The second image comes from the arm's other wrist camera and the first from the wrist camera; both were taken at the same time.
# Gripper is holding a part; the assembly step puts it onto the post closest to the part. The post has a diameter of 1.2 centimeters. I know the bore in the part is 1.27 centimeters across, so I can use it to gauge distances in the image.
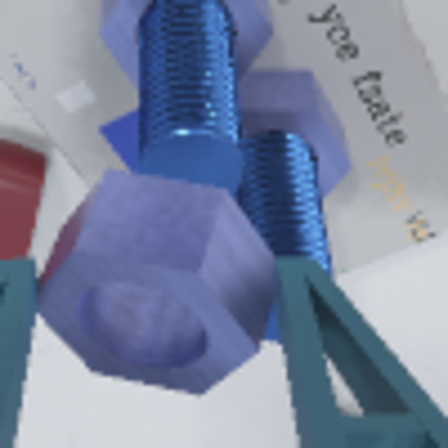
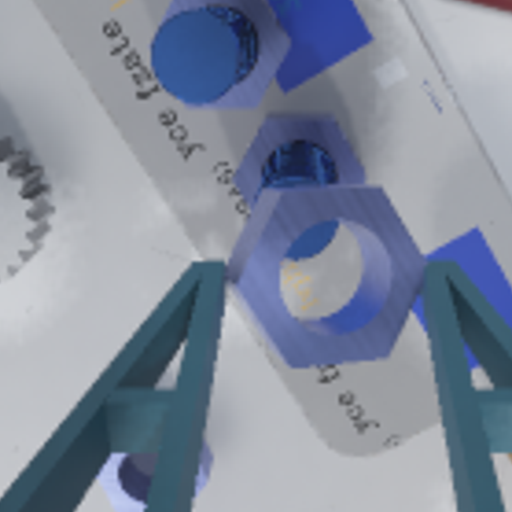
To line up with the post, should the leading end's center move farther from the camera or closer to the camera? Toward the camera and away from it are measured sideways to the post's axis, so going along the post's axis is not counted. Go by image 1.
farther

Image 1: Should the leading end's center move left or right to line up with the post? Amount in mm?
2 mm right

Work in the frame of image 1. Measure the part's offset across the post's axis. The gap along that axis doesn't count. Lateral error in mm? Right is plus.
-2 mm

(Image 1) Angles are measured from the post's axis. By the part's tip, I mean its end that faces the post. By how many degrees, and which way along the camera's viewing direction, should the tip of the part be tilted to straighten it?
9° away from the camera

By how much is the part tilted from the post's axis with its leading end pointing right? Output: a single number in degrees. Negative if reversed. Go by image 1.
+16

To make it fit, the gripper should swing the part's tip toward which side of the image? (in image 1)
Left

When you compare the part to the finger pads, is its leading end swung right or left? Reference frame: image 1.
right
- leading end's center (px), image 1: (170, 244)
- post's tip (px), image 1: (191, 174)
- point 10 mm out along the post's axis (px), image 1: (193, 235)
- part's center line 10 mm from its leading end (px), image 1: (141, 325)
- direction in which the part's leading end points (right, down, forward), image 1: [0.27, -0.76, 0.58]
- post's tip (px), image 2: (294, 220)
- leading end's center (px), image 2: (312, 266)
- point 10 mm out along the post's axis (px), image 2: (292, 238)
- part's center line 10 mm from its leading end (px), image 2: (336, 277)
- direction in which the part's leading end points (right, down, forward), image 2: [-0.26, -0.13, 0.96]
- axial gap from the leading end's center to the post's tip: 14 mm
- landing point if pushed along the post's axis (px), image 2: (313, 237)
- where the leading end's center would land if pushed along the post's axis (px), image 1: (169, 156)

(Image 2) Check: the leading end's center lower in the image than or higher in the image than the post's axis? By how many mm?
2 mm lower

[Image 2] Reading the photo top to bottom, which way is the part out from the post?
Toward the bottom
